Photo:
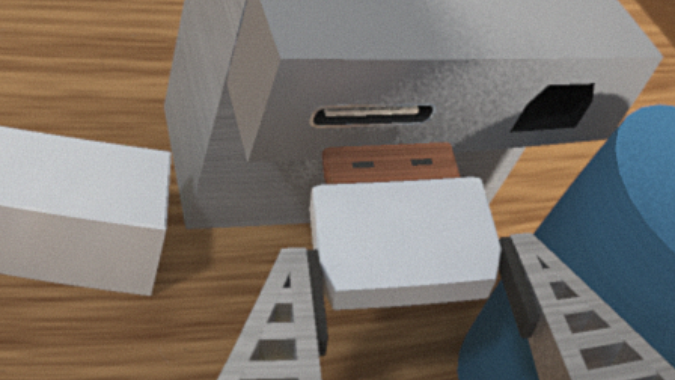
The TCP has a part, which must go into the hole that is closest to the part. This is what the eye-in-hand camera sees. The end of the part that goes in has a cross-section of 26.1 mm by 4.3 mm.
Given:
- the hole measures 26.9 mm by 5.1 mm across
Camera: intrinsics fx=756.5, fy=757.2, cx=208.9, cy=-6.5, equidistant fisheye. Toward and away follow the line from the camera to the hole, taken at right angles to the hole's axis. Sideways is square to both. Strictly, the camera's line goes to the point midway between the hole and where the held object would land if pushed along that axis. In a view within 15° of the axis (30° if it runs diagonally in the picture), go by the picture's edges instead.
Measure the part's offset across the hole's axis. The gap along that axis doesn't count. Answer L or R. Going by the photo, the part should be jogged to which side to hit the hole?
R
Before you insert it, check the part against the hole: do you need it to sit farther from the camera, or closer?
Closer
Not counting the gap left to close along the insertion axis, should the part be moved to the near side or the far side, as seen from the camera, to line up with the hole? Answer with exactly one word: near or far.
near
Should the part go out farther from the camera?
No
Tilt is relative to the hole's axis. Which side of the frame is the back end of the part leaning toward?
Left
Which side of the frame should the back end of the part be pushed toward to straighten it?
Right
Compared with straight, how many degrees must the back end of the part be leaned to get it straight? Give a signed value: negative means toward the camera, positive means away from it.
+6°
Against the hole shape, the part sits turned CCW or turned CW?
CCW
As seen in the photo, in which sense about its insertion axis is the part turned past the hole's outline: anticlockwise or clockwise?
anticlockwise
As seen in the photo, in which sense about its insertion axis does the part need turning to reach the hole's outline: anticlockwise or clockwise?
clockwise
